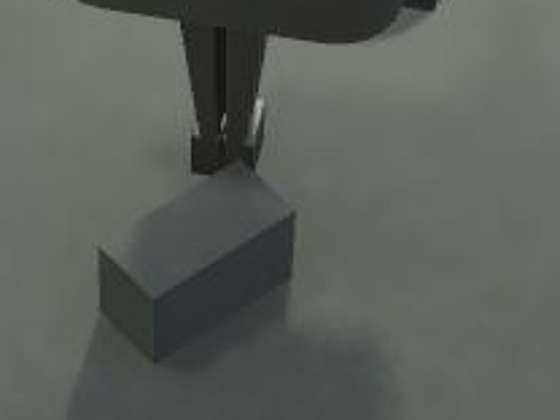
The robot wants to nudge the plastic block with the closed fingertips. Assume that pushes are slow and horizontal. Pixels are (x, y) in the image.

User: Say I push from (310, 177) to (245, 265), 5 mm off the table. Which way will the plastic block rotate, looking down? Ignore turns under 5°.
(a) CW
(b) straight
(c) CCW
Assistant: a
